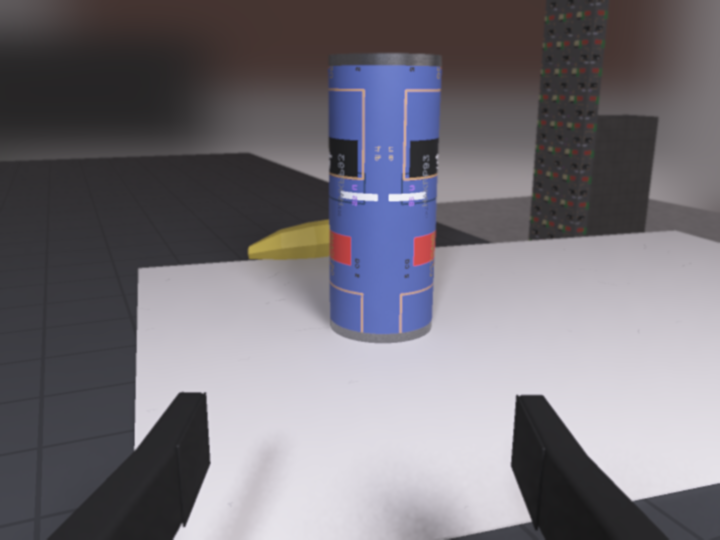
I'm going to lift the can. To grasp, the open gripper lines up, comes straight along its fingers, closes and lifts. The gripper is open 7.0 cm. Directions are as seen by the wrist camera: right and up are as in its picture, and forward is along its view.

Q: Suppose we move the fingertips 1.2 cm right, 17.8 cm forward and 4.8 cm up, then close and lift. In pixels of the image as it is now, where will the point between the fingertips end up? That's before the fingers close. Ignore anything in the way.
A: [384, 247]

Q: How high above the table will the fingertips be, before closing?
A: 4.3 cm

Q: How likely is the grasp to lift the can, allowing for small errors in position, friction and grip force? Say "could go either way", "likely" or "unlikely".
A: likely
